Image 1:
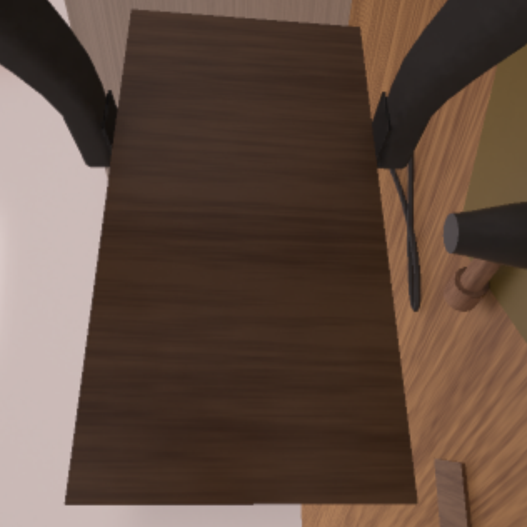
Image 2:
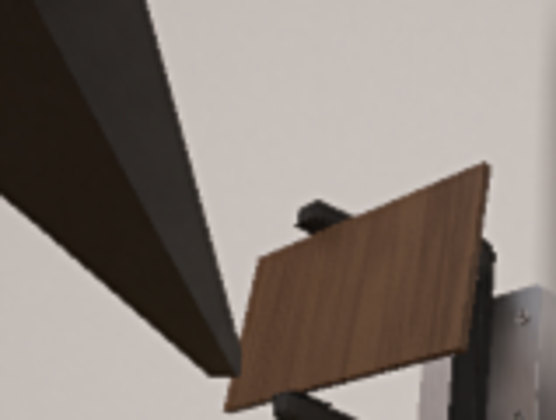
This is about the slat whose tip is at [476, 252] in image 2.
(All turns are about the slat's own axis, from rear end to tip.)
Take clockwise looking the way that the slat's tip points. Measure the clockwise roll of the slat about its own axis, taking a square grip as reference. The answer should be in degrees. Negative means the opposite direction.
-5.0
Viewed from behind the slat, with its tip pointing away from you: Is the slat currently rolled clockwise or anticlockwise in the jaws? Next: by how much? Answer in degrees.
Anticlockwise, 5.0°
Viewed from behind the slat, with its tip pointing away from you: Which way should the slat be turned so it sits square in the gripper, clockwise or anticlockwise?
Clockwise
